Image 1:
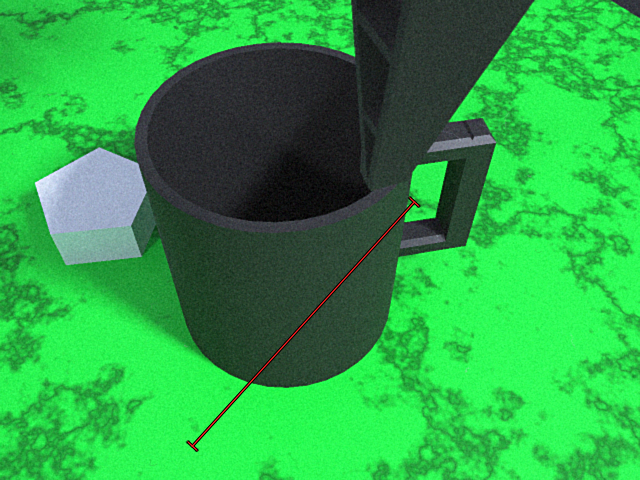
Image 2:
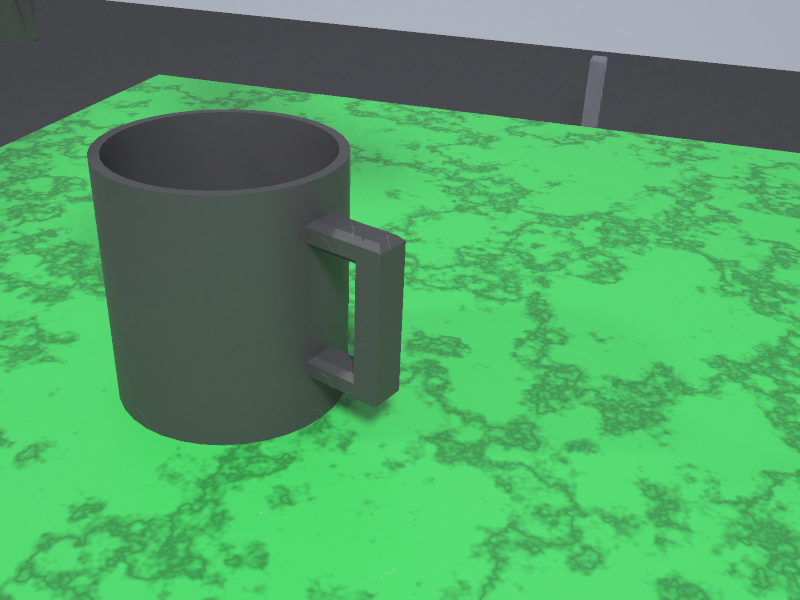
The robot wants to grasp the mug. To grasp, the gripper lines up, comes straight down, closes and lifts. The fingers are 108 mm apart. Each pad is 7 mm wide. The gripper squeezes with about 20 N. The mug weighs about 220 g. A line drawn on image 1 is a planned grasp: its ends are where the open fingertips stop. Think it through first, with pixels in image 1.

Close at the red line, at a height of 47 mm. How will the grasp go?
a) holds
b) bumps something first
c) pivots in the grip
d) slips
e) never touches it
Open fingertips: (192, 446) and (414, 202)
Way in: a finger hits the mug at (434, 143).
Answer: b
